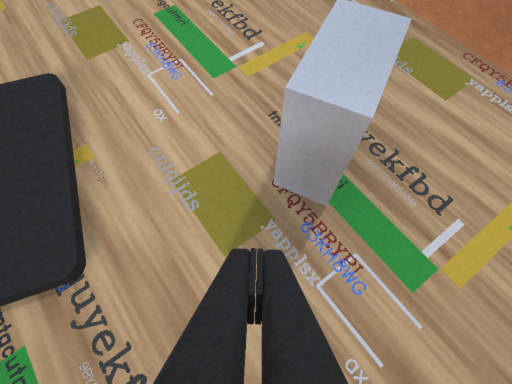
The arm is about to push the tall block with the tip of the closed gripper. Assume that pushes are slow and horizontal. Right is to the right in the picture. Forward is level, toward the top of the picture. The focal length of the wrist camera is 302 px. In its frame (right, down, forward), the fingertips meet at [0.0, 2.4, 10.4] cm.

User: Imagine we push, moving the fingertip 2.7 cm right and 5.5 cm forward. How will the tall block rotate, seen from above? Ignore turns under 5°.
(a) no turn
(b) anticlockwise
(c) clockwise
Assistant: a

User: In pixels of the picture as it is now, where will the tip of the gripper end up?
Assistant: [320, 134]
